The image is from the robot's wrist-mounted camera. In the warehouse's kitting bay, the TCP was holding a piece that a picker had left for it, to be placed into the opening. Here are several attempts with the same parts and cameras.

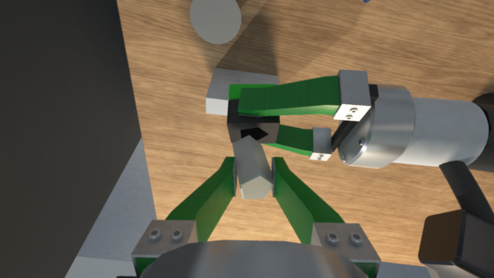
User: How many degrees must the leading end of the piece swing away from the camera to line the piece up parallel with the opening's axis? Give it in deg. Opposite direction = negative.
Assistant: -31.6
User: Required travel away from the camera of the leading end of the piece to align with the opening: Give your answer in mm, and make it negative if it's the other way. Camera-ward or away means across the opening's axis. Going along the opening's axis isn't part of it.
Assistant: 2.2
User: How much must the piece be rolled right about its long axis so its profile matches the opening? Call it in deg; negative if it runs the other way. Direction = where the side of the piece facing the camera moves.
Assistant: 4.5
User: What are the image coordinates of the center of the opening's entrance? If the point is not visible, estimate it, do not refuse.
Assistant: [253, 134]
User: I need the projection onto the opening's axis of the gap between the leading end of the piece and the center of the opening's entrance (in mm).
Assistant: 12.6 mm

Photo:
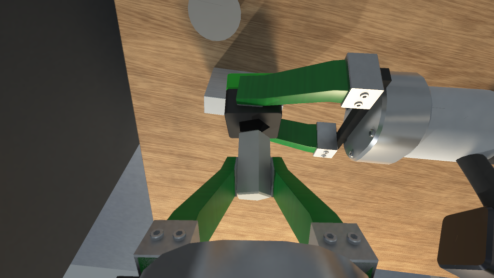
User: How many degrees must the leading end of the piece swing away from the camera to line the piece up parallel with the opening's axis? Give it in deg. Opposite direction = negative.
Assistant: 0.0
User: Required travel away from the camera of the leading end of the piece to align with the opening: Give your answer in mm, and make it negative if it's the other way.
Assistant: 0.0
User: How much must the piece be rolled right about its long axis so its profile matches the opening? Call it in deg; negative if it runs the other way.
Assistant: 0.0
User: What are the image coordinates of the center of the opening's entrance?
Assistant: [253, 127]
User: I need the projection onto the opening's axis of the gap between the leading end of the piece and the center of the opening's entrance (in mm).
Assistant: 7.9 mm

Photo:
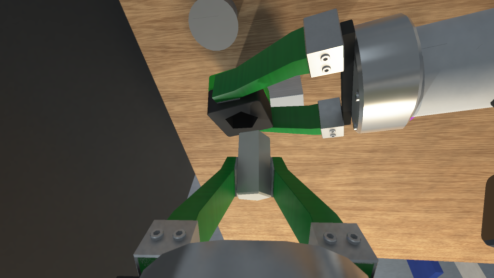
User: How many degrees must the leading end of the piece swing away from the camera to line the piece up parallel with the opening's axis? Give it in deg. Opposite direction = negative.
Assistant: 1.4
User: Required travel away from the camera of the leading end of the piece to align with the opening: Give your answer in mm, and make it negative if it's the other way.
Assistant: -2.5
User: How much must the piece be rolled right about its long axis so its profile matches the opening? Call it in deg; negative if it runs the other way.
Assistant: -18.5
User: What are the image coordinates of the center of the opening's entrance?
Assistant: [241, 121]
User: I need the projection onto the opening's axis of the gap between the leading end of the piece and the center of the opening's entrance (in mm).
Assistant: 12.0 mm

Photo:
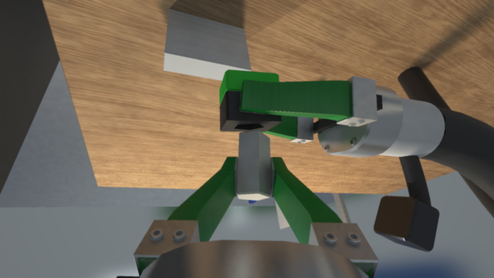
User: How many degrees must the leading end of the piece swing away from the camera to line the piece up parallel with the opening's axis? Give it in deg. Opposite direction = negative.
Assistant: -17.5
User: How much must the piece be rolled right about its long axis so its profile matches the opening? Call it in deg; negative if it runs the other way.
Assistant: 14.6
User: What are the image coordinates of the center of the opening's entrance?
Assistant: [248, 126]
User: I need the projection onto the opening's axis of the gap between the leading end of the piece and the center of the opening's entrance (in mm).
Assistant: 8.2 mm

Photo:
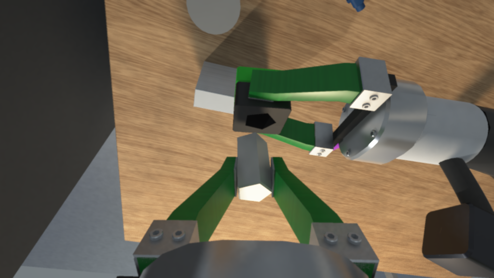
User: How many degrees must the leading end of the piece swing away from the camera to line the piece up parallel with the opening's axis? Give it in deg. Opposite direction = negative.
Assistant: -17.9
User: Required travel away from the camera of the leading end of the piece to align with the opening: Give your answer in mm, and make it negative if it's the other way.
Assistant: -7.6
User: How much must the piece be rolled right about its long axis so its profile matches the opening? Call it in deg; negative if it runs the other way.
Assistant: 7.6
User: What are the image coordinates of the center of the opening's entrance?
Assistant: [259, 121]
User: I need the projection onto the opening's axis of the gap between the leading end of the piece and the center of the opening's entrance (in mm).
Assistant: 13.7 mm

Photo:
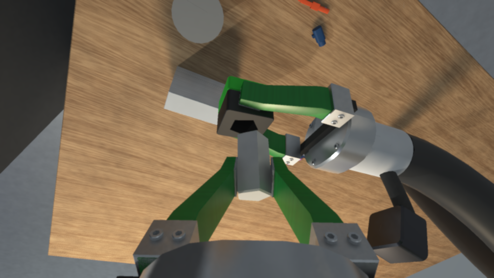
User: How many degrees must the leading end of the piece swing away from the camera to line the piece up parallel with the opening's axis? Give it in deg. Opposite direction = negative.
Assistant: -2.1
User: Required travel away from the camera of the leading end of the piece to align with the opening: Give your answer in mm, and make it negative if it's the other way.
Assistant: 13.8
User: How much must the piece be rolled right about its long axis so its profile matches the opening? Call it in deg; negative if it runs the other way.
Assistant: 20.7
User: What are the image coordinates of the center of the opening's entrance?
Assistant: [244, 127]
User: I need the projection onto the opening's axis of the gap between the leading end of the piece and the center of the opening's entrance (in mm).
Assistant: 18.7 mm

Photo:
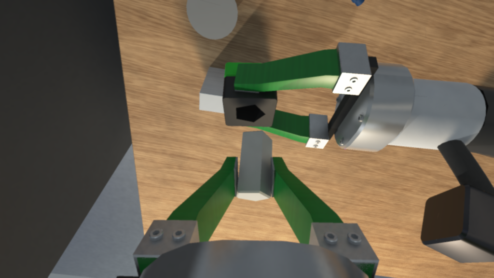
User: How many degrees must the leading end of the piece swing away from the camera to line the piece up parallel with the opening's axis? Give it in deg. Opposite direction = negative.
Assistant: -0.3
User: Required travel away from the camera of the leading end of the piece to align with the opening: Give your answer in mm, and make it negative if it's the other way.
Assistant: 0.1
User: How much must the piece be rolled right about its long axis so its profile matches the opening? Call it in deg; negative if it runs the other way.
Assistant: -2.7
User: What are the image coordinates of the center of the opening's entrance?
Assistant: [249, 113]
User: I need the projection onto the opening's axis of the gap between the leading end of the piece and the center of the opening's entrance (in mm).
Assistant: 20.6 mm

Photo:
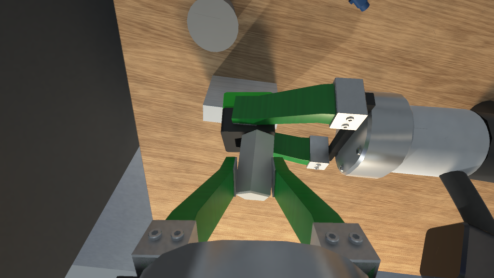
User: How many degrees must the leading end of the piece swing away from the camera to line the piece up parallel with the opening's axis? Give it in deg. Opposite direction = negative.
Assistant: -0.3
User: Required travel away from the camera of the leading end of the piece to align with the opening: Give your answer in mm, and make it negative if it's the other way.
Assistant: 13.2
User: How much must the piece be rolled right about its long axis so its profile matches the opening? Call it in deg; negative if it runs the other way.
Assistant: 25.2
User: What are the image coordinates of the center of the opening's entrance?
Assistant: [248, 143]
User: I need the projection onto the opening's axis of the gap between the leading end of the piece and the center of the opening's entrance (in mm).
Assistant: 1.3 mm
